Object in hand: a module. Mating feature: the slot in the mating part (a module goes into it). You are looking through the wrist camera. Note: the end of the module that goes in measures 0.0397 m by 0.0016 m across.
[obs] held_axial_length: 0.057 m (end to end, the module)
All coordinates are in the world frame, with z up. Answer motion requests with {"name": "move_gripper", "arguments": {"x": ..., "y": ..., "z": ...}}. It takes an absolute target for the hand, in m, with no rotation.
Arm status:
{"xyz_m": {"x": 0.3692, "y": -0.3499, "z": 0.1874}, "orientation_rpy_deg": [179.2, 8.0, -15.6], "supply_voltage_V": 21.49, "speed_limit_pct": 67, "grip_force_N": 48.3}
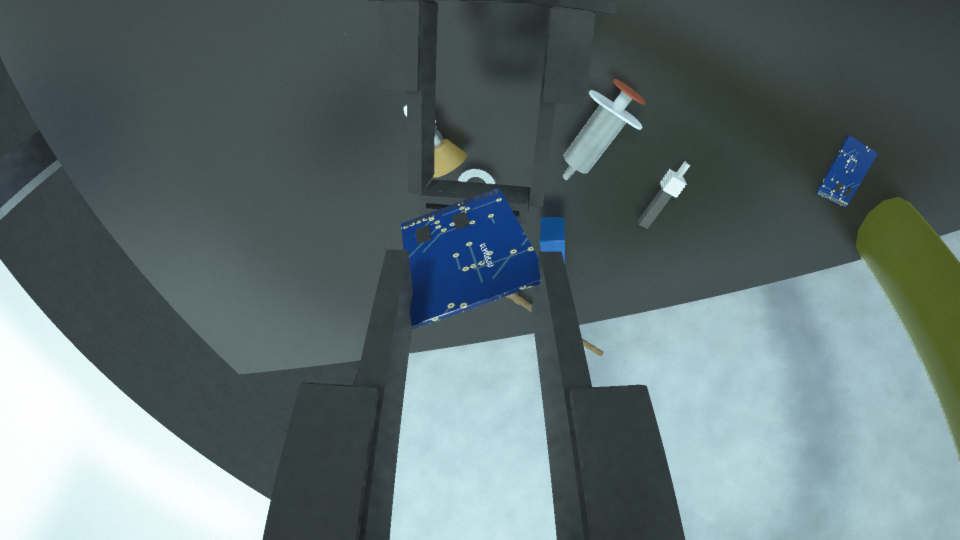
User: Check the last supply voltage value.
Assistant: 21.49 V

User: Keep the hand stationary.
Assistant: {"name": "move_gripper", "arguments": {"x": 0.3692, "y": -0.3499, "z": 0.1874}}
